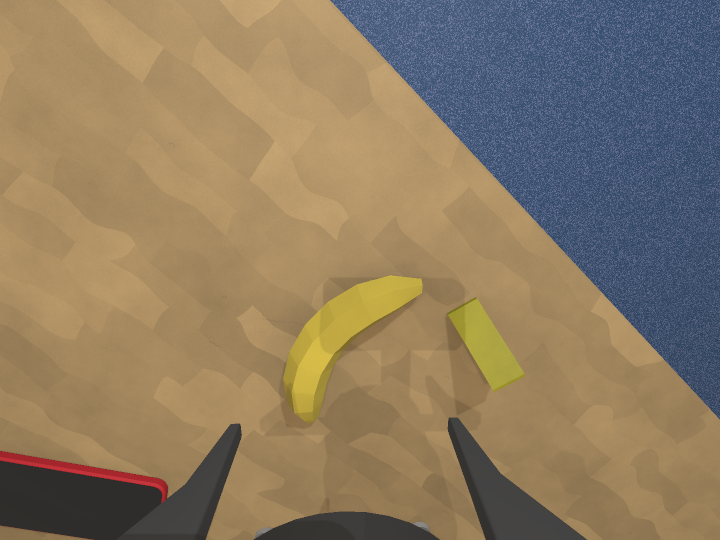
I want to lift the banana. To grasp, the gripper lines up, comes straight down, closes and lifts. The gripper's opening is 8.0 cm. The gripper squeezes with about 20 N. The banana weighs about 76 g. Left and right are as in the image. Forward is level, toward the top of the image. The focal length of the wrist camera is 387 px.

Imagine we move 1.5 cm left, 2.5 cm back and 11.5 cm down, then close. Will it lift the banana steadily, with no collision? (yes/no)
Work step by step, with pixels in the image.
Open fingertips: (266, 341) and (382, 339)
Their height above the table: 1.8 cm
Way in: clear.
The fingers overlap it by 1.1 cm from their tips.
They meet a corner or a slope.
That's too steep for friction to hold.
Answer: no
